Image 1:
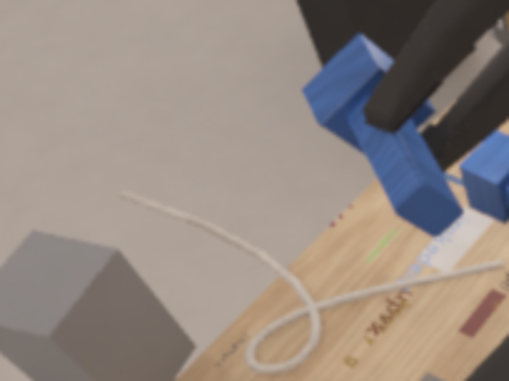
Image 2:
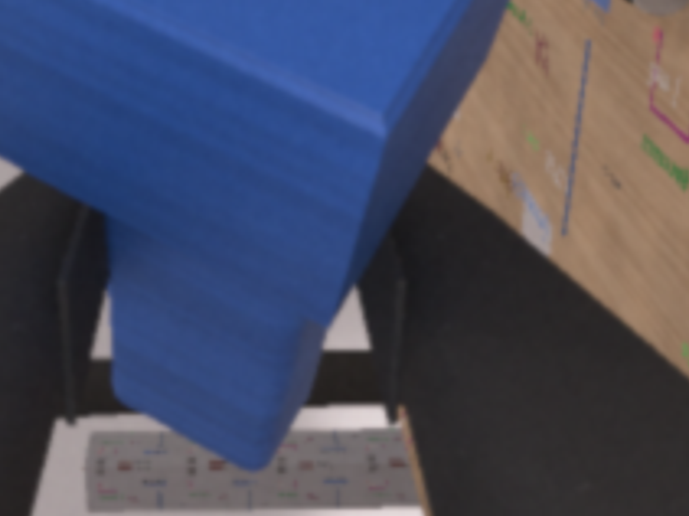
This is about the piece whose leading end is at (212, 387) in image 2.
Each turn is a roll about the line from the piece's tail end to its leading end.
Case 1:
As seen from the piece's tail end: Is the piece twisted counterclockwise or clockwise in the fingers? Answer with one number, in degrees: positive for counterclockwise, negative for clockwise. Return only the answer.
-29
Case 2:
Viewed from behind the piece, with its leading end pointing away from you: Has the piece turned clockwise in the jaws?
yes
